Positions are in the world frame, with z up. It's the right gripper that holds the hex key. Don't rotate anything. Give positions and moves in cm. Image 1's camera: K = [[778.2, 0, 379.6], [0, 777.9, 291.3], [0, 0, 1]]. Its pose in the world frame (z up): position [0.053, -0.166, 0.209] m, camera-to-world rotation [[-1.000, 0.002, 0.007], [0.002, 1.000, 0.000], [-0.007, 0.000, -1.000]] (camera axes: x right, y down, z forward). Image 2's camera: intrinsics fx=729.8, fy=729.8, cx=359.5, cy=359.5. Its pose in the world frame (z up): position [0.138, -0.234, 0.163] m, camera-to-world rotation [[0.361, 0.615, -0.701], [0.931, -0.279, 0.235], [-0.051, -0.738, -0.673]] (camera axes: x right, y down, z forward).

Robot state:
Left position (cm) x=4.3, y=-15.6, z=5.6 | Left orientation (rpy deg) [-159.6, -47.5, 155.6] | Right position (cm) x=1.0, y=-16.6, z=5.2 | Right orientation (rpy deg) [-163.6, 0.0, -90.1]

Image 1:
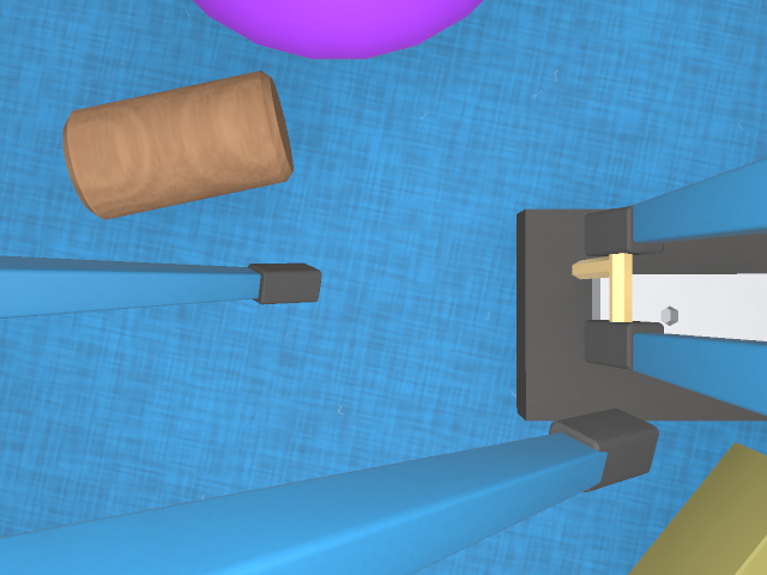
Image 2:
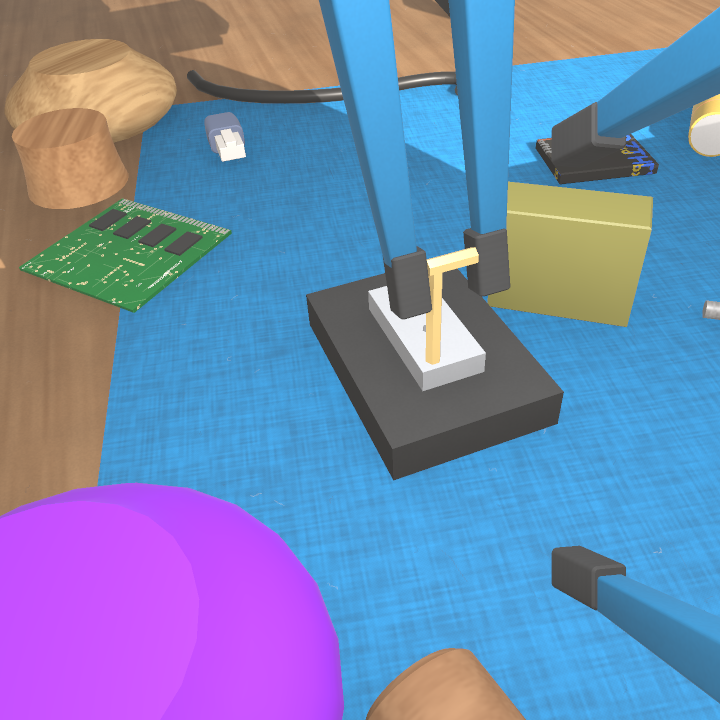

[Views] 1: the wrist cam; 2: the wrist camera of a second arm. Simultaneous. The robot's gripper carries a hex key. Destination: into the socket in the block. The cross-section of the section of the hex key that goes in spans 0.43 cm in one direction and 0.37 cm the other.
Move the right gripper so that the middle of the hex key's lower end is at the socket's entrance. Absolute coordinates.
x=-1.4, y=-15.5, z=4.1
